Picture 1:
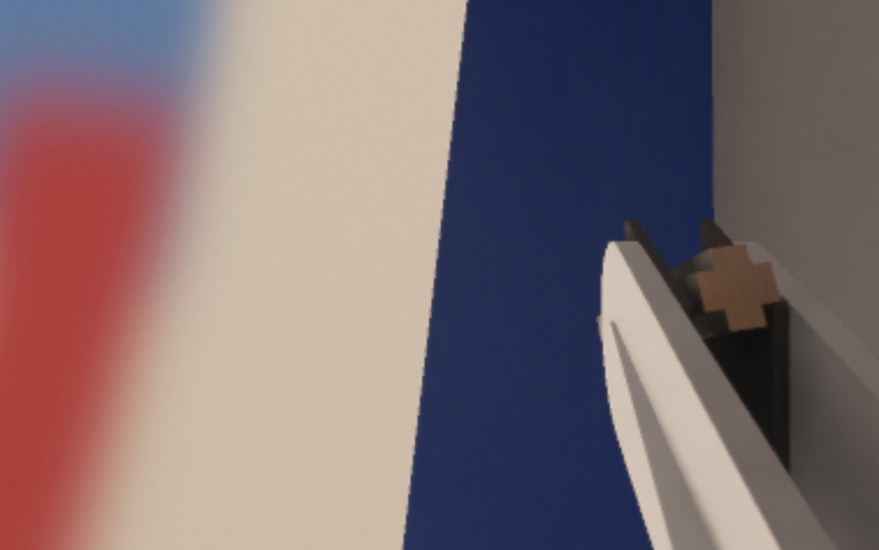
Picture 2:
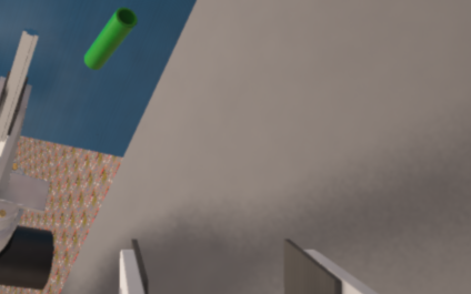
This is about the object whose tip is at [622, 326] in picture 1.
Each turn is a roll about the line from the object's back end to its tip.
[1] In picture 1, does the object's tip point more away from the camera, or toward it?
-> Away

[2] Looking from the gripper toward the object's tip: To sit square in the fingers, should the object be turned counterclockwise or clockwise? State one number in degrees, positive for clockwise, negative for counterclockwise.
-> +8
